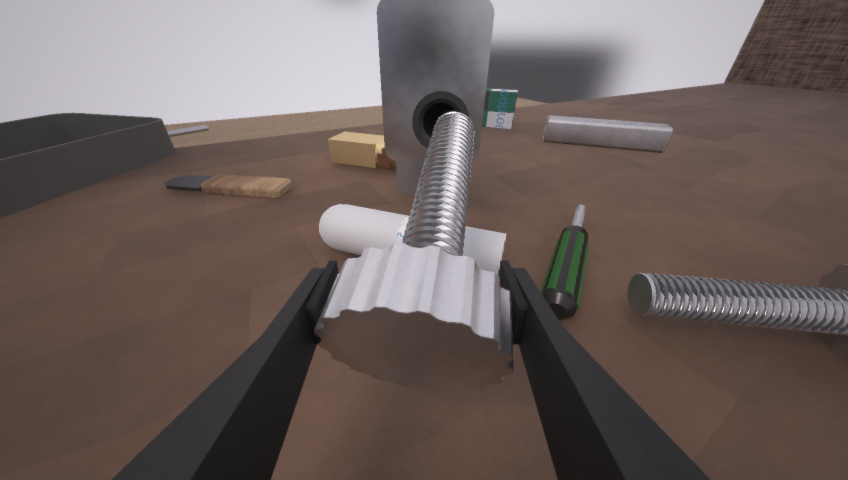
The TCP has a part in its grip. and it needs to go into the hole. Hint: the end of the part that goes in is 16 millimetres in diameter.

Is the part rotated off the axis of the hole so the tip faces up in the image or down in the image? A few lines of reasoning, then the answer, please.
Tip at x=454, y=130
50 mm back along its center line: x=437, y=222
If it were straight, that would be at x=464, y=181
The difference has a component of 44.5 px down in the image
At about 3.47 px/mm, that's 44.5 / 3.47 = 12.8 mm
Its rear end leans asin(12.8 / 50) = 15° that way, so its tip points up in the image
So: Up
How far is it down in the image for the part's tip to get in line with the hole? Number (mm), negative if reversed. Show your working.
Tip at x=454, y=130, hole at x=440, y=123
Gap along the axis ≈ 27.6 mm
Pushed straight in, it lands at x=450, y=115
Its miss has a component of 7.3 px up in the image
Scale that way ≈ 2.29 px/mm
Offset = 7.3 / 2.29 = 3.2 mm
So: 3.2
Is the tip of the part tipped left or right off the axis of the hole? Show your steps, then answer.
Tip at x=454, y=130
50 mm back along its center line: x=437, y=222
If it were straight, that would be at x=464, y=181
The difference has a component of 24.9 px left
At about 3.84 px/mm, that's 24.9 / 3.84 = 6.5 mm
Its rear end leans asin(6.5 / 50) = 7° that way, so its tip points right
So: Right
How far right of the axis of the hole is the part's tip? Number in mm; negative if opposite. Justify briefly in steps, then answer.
Tip at x=454, y=130, hole at x=440, y=123
Gap along the axis ≈ 27.6 mm
Pushed straight in, it lands at x=450, y=115
Its miss has a component of 10.0 px right
Scale that way ≈ 2.18 px/mm
Offset = 10.0 / 2.18 = 4.6 mm
So: 4.6
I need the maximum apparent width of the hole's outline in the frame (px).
38 px
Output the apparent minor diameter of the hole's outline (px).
36 px
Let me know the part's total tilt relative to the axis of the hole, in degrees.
17°
